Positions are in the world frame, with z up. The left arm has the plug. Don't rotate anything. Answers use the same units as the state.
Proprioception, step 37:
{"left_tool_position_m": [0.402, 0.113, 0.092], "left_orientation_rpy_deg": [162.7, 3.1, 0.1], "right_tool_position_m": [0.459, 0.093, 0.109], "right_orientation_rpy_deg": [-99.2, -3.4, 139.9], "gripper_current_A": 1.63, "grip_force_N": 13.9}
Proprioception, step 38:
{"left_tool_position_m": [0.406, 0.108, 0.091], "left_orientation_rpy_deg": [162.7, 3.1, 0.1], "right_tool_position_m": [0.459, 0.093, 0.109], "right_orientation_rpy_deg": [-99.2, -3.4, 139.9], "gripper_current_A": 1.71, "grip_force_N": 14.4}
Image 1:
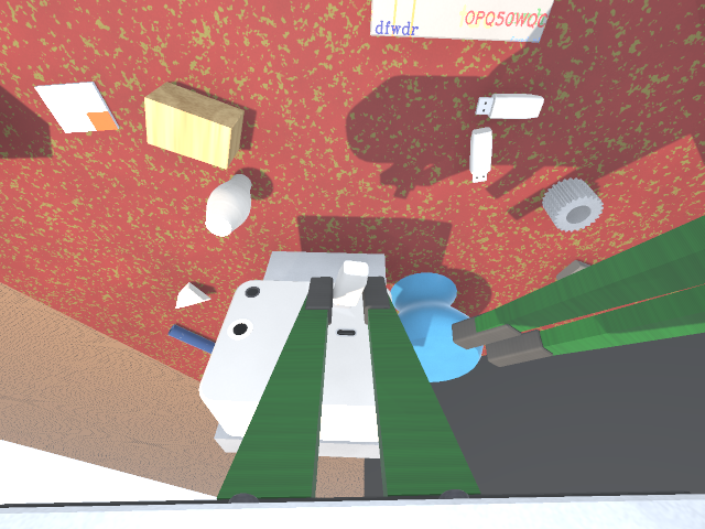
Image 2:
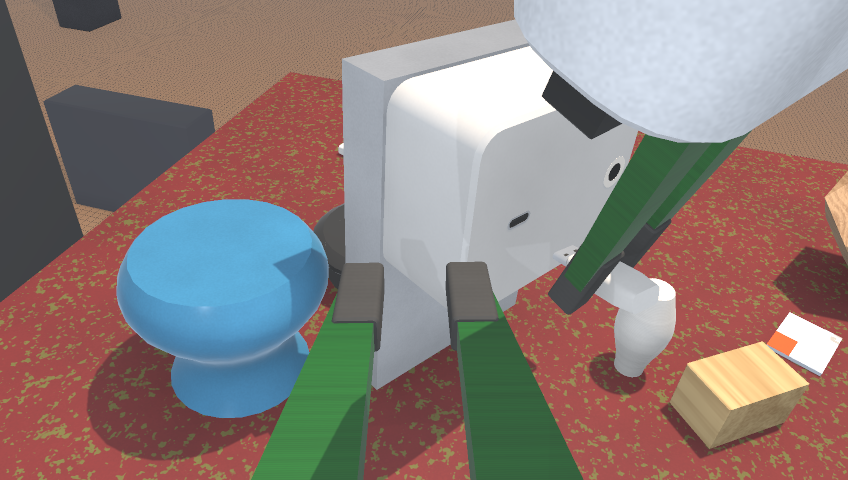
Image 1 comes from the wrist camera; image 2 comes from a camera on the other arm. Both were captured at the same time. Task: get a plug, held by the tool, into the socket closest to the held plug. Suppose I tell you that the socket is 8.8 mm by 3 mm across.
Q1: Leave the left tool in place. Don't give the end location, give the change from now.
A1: [0.000, 0.000, 0.000]
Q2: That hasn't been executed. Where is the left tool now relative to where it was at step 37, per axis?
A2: [0.004, -0.005, -0.001]
